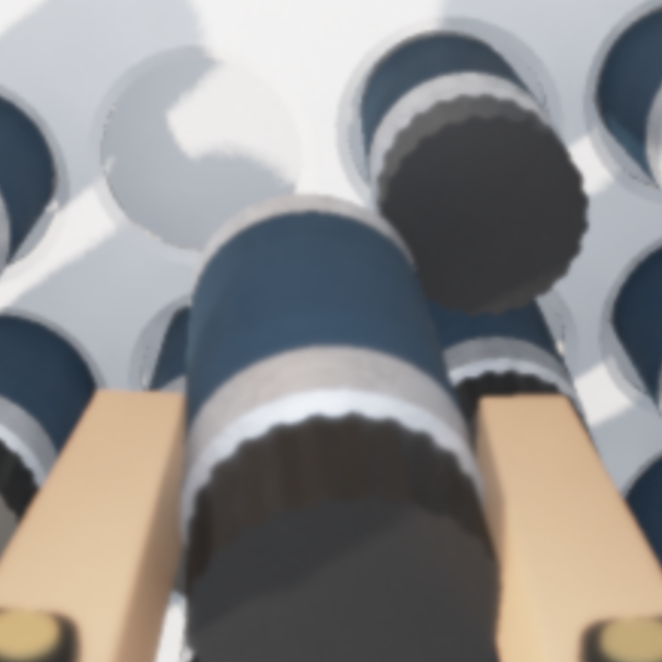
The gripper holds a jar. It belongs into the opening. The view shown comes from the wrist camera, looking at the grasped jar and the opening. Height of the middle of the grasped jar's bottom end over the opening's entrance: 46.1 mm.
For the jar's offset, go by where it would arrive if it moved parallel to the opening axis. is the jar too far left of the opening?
no

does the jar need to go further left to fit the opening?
yes

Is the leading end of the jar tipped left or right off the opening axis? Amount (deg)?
left, 5 deg

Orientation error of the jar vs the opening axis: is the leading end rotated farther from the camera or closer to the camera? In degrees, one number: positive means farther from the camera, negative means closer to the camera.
-5

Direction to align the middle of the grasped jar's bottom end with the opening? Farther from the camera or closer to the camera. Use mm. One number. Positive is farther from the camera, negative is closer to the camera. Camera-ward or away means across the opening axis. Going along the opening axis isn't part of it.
-0.3
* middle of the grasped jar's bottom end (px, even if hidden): (304, 289)
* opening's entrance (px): (200, 158)
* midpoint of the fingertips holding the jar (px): (331, 461)
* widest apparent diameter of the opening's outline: 203 px
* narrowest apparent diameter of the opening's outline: 193 px
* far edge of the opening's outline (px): (183, 252)
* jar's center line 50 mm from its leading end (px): (338, 553)
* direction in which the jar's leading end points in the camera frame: [-0.10, -0.26, 0.96]
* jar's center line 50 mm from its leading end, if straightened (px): (297, 507)
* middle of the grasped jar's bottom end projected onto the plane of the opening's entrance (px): (307, 181)
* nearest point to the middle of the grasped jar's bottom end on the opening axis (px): (164, 260)
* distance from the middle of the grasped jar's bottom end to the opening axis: 16.9 mm
